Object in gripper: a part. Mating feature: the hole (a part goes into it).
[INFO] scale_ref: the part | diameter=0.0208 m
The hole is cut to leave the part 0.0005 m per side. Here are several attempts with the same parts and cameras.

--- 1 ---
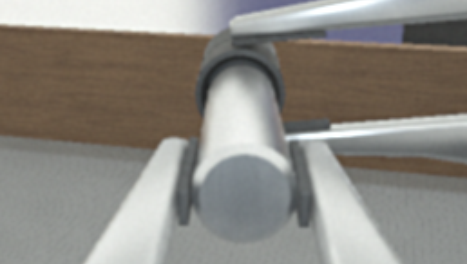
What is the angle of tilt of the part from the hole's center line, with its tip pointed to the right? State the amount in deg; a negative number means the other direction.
0

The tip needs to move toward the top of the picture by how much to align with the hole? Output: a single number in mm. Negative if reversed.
0

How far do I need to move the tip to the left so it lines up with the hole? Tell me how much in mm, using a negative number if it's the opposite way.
0

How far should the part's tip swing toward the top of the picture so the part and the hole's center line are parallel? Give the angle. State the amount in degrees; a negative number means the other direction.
+2

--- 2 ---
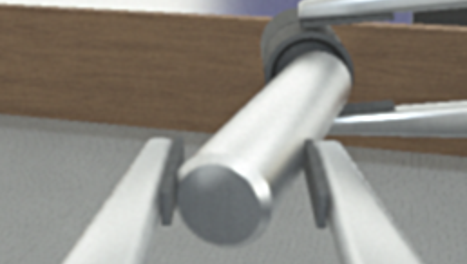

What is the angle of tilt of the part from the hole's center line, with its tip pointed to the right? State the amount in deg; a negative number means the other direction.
+18

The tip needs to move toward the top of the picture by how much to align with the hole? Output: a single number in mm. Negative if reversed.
-1

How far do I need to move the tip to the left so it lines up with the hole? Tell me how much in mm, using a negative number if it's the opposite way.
+2

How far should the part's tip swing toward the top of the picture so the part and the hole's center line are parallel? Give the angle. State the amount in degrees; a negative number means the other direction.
-1

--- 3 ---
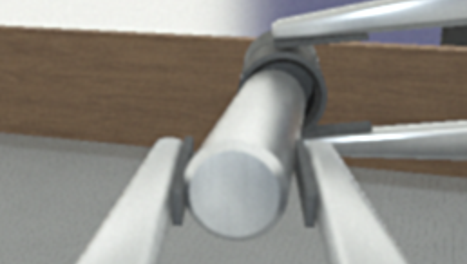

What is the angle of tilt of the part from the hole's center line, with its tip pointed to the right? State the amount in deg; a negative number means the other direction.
+4

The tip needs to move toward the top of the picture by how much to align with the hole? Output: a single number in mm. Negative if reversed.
0

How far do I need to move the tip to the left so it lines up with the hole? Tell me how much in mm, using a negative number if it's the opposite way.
-3

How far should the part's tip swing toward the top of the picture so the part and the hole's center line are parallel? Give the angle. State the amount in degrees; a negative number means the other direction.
+3

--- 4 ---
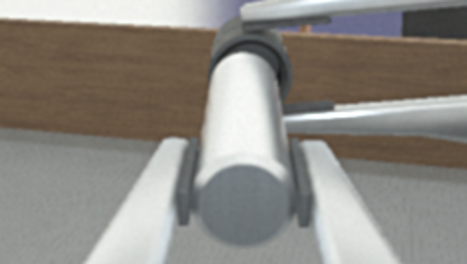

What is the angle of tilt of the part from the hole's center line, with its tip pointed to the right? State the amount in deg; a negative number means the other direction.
0

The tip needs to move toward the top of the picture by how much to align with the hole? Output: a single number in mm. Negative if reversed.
-2

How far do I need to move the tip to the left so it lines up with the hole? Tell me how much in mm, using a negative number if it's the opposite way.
-2

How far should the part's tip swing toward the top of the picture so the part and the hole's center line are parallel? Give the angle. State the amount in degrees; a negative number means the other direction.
-1

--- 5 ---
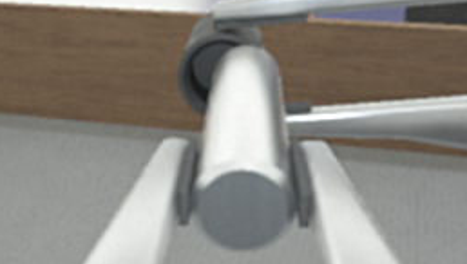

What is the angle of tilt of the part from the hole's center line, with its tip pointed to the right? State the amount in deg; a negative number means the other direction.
+1

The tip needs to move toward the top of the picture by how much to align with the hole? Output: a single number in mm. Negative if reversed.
-3

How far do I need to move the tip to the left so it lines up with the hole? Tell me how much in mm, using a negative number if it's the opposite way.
+8

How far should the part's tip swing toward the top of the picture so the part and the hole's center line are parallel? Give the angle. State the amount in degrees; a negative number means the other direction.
-2

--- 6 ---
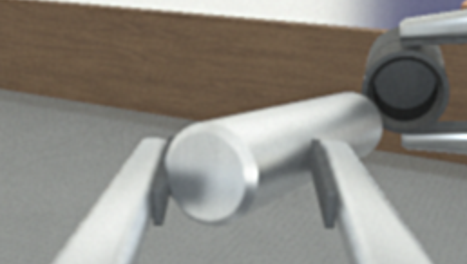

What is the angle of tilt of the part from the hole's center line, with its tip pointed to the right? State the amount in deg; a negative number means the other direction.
+14

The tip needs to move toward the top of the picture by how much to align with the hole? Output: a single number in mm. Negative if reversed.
+5

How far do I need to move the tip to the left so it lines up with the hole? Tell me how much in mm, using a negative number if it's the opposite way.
-16

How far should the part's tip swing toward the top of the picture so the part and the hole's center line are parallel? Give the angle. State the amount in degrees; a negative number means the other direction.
+9

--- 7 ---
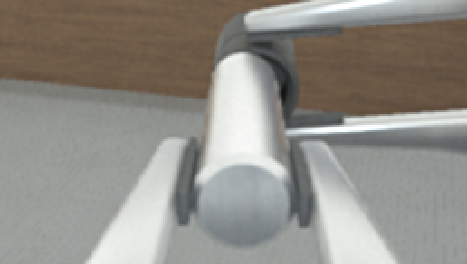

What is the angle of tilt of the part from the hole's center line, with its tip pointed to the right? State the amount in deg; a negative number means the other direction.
-1

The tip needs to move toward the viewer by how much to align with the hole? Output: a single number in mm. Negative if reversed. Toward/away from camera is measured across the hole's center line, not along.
-4

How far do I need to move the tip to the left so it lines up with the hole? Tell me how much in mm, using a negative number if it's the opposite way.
-4

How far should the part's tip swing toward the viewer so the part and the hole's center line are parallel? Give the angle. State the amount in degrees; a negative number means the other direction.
+4

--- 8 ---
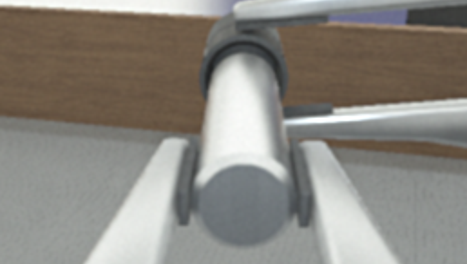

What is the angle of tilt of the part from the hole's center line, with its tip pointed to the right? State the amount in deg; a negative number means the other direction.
0

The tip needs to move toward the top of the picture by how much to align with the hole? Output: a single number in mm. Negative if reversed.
0

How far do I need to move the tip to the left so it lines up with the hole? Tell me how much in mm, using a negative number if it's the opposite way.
0

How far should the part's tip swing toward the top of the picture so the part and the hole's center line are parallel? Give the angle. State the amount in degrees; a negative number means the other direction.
0
